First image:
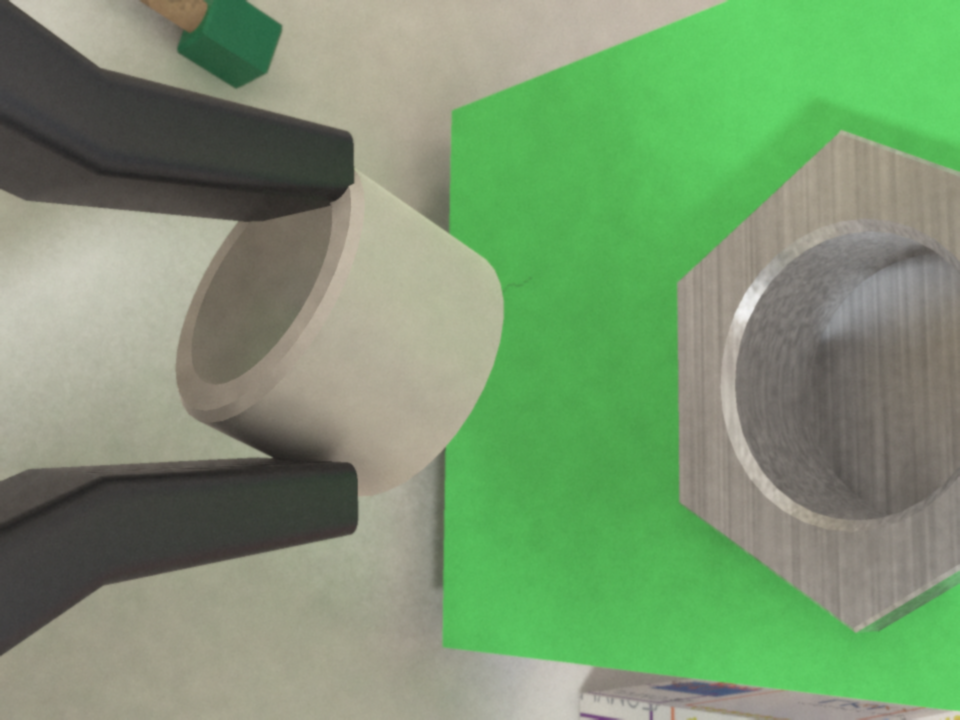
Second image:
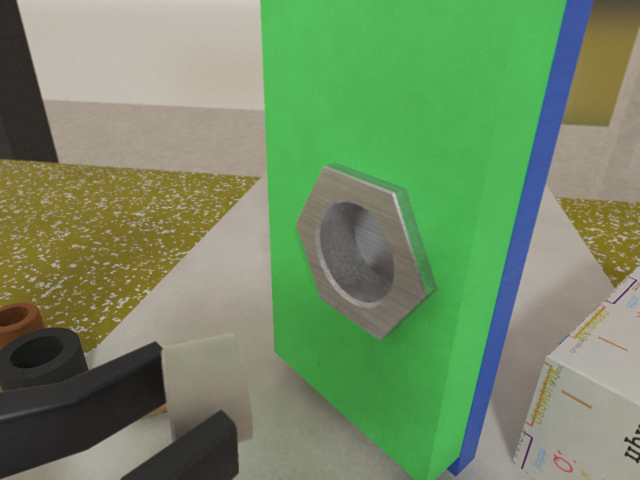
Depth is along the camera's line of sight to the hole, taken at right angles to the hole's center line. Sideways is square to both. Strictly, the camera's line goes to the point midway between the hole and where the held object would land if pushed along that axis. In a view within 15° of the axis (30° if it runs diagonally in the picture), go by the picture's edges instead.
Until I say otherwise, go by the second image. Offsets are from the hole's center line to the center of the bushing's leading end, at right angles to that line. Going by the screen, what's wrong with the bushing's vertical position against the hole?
It's low
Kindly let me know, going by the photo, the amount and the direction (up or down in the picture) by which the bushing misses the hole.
Down, 18.6 mm
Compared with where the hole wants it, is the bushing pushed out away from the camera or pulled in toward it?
Pushed out
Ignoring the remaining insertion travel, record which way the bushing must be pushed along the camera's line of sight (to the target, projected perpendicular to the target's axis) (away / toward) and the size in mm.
Toward, 16.3 mm
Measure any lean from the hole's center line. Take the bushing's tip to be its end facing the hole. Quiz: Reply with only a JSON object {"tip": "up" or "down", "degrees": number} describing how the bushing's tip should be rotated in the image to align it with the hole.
{"tip": "up", "degrees": 14.3}
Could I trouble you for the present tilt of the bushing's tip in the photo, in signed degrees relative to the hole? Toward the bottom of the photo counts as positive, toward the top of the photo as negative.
+14.3°
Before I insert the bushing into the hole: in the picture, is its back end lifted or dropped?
Lifted
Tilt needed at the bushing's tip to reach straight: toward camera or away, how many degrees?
Away, 14.4°
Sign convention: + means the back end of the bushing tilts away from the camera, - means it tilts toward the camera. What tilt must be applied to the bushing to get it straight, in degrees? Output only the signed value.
-14.4
